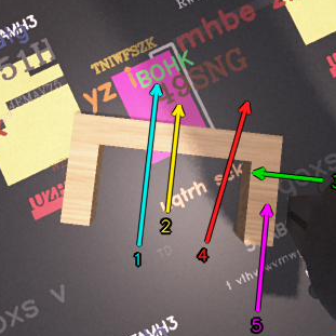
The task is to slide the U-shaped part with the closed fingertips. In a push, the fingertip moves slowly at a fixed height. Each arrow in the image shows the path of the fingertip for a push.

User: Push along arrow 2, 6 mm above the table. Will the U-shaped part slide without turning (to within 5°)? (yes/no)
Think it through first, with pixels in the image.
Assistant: The push goes from [167, 211] to [179, 106].
In the image, it goes mostly up.
The center of mass is at [173, 161].
The push's line passes through the center of mass.
Pushing up, through the center of mass, slides it with almost no turn.
Answer: yes
